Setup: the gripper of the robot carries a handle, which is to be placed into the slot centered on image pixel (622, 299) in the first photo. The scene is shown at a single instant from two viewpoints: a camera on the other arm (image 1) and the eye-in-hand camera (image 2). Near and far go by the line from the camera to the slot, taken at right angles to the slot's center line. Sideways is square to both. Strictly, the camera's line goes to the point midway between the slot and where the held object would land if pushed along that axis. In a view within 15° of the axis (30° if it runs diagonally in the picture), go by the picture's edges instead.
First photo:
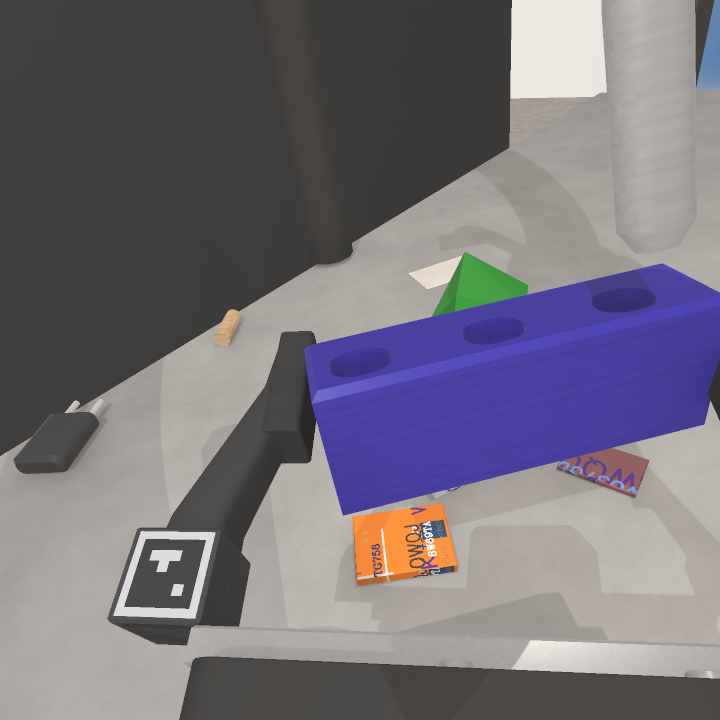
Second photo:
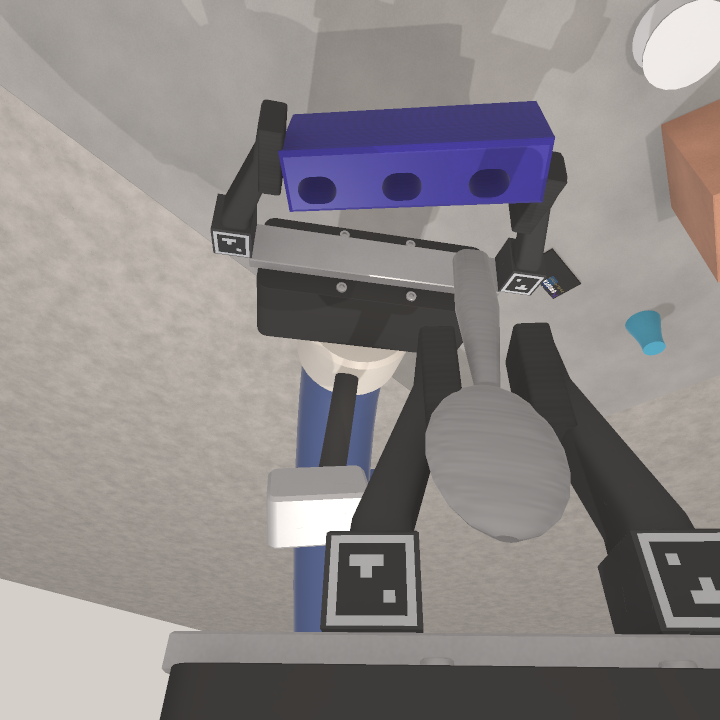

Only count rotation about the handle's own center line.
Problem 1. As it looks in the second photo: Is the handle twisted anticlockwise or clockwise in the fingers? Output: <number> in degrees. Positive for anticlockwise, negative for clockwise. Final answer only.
-7
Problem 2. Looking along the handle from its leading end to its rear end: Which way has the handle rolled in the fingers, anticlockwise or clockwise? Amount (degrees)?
7° anticlockwise
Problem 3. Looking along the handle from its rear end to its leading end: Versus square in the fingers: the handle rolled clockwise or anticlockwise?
Clockwise
